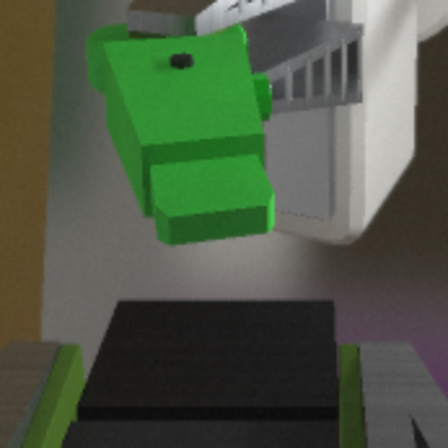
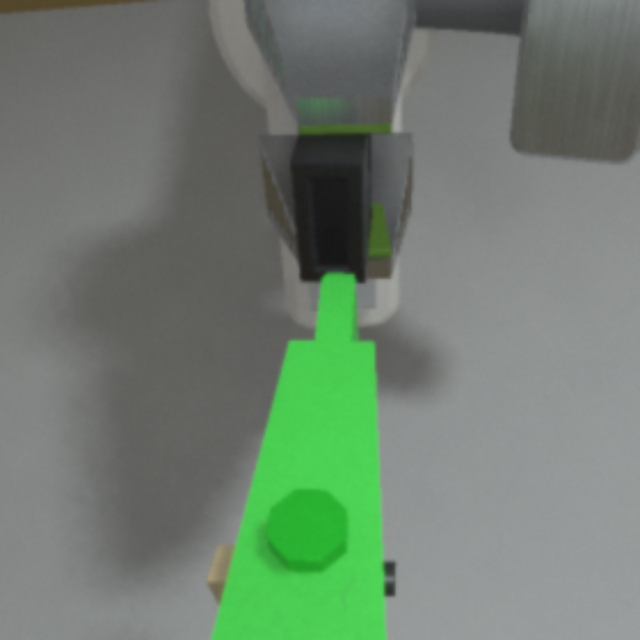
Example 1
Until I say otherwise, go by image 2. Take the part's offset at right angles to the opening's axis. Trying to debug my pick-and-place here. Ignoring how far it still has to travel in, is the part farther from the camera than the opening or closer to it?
Farther
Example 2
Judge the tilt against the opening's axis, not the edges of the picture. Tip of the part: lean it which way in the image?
Right
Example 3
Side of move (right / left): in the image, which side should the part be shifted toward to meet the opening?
Left
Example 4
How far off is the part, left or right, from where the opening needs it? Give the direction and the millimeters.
4 mm right
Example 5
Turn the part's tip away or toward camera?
away
